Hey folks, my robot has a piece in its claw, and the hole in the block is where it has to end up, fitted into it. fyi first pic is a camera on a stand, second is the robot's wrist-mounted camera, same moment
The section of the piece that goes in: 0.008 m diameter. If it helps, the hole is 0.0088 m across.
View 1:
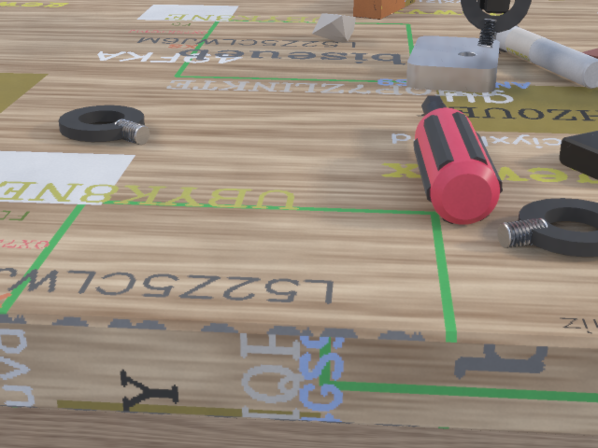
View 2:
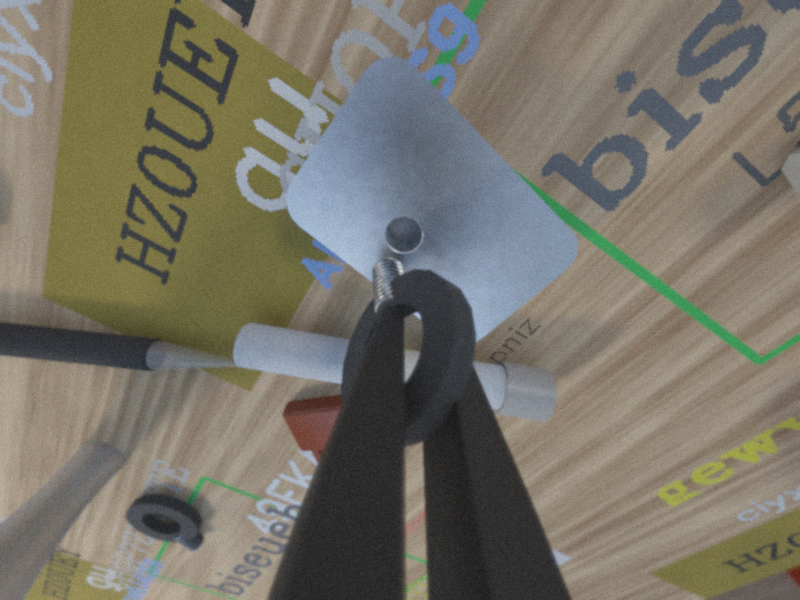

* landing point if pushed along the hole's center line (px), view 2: (388, 263)
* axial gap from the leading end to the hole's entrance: 3.5 mm
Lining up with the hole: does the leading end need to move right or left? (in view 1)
left
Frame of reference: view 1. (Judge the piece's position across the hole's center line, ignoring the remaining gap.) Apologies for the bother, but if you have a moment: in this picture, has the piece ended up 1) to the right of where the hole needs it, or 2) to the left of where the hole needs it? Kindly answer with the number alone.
1
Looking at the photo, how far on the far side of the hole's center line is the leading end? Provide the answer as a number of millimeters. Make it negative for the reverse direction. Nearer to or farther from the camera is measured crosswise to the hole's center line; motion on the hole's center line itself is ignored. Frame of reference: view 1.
1.8
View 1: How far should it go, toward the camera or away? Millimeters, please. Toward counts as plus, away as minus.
+1.8 mm
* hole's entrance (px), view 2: (403, 235)
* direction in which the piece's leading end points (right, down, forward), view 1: [-0.20, 0.97, 0.13]
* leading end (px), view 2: (387, 269)
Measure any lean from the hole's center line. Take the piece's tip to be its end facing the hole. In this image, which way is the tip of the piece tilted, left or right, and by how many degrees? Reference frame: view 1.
Left, 8 degrees
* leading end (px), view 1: (484, 46)
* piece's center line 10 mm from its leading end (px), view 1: (489, 26)
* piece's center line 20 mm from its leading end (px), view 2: (396, 334)
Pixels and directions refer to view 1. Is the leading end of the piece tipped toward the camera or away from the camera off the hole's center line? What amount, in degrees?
toward, 19°
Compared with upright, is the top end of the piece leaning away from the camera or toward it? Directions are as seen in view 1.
away
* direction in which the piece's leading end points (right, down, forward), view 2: [-0.11, -0.73, 0.68]
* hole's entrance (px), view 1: (467, 54)
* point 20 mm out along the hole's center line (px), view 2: (399, 268)
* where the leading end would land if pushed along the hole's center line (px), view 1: (484, 54)
